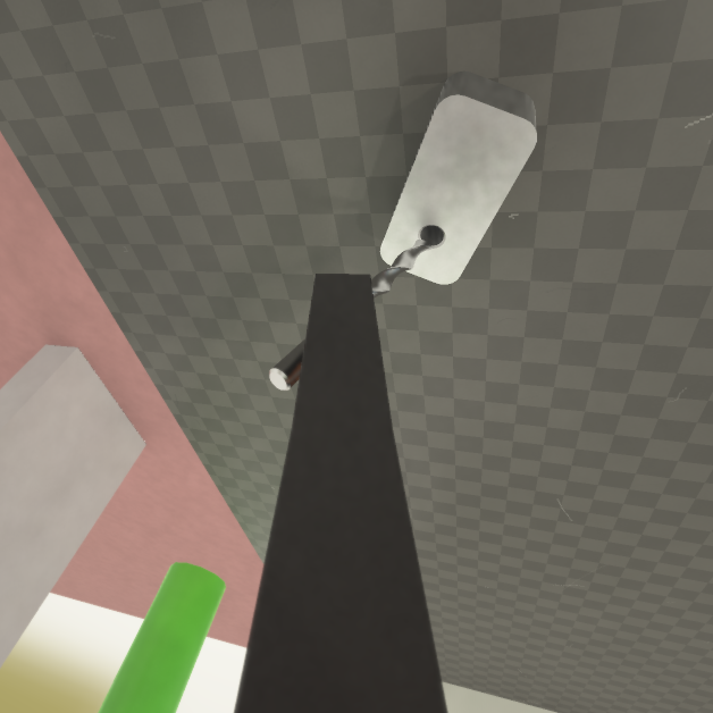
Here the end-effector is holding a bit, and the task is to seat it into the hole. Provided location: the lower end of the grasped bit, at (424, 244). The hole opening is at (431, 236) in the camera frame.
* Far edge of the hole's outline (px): (429, 246)
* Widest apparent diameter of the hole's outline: 24 px
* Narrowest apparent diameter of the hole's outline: 20 px
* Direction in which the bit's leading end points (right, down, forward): [0.54, -0.50, 0.68]
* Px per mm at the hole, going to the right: 3.7
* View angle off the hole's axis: 33 degrees
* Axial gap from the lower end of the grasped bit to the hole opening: 2.8 mm
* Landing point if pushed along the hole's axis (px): (425, 238)
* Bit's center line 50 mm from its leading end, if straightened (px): (389, 385)

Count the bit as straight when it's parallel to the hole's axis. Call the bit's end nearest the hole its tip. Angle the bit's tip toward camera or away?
toward

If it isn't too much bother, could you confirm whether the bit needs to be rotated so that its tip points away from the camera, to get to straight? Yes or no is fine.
No

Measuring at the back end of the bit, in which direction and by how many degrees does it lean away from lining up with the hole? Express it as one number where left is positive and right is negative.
+19°

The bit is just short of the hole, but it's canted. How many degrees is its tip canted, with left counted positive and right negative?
-19°
